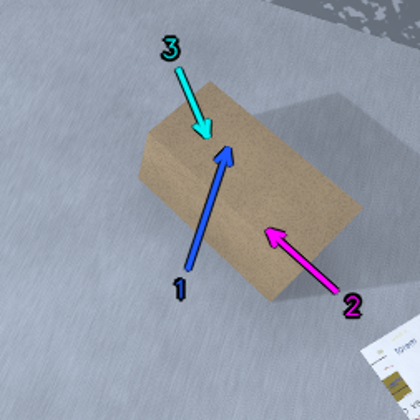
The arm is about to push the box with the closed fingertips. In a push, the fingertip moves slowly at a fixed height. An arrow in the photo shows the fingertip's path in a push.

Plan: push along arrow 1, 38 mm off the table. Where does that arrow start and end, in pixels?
From (188, 268) to (227, 149)

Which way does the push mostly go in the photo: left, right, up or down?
up

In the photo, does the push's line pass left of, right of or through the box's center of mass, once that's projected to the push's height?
Left of it

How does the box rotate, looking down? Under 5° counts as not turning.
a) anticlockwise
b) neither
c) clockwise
c
